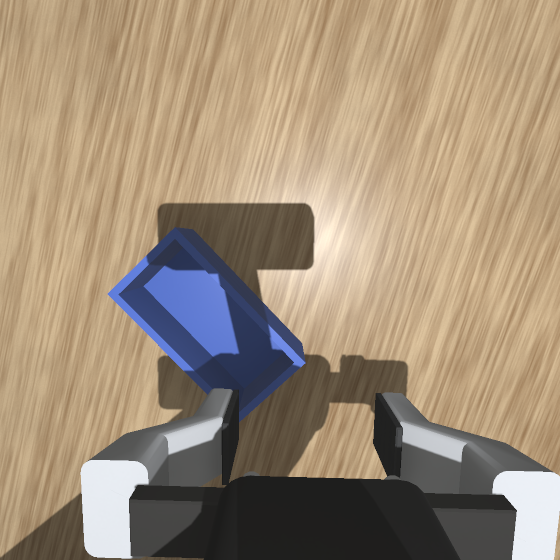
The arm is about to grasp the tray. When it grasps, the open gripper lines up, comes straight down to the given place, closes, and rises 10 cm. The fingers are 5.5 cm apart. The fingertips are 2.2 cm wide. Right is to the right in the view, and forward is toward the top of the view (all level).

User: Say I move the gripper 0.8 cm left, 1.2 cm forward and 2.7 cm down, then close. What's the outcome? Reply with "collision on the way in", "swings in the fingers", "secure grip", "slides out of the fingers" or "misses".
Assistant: misses

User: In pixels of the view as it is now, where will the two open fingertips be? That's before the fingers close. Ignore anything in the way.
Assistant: (229, 362) and (343, 364)

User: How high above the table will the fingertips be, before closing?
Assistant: 4.0 cm

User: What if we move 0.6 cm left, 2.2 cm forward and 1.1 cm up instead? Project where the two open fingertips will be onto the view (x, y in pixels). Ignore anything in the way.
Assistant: (217, 374) and (367, 378)

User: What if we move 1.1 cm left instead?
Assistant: (213, 414) and (347, 417)

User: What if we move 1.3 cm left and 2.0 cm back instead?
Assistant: (209, 460) and (342, 463)
